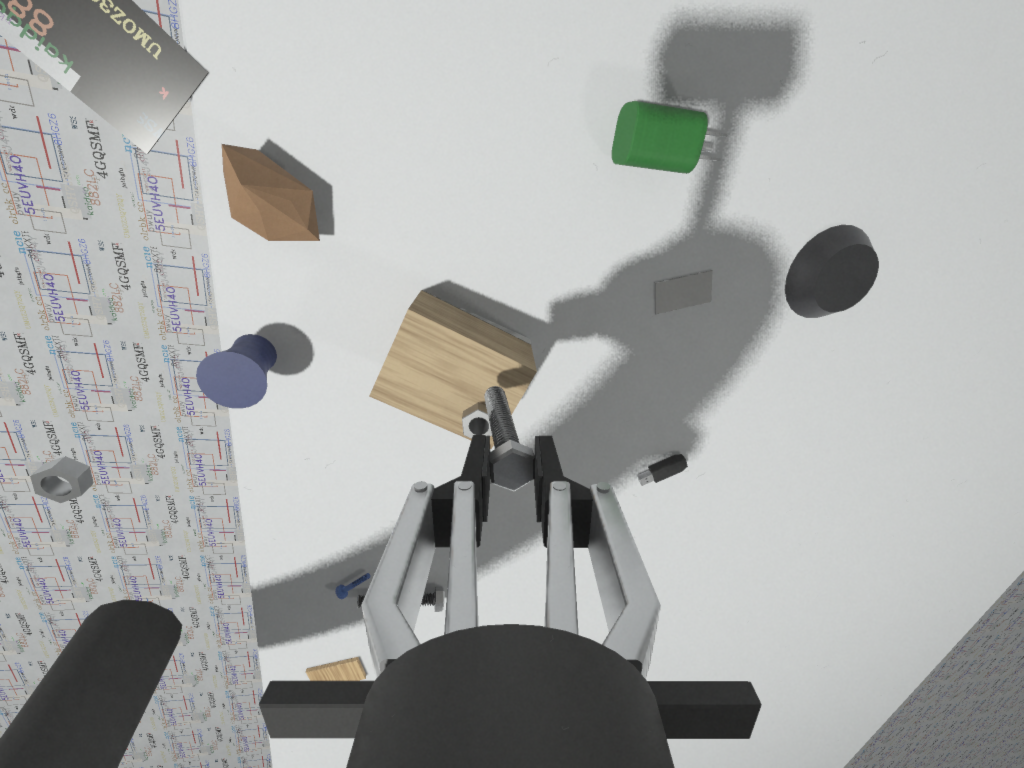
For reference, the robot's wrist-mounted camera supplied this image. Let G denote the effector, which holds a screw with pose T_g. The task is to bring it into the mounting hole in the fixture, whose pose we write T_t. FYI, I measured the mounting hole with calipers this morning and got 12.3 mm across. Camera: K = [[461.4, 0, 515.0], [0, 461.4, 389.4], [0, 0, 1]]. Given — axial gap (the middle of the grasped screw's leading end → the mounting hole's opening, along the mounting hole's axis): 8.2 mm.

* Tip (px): (494, 395)
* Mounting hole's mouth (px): (478, 426)
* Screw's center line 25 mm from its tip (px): (499, 415)
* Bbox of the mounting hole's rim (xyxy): [468, 417, 489, 435]
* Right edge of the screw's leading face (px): (504, 394)
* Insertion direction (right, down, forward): [-0.04, -0.41, 0.91]
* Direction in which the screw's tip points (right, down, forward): [-0.14, -0.41, 0.90]
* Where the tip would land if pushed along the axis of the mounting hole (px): (494, 389)

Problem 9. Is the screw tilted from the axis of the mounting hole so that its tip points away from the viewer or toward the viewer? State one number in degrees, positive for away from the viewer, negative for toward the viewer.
0

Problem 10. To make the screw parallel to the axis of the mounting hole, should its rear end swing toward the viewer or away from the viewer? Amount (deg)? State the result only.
0°

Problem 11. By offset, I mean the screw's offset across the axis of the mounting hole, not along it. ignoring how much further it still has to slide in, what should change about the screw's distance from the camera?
make it farther
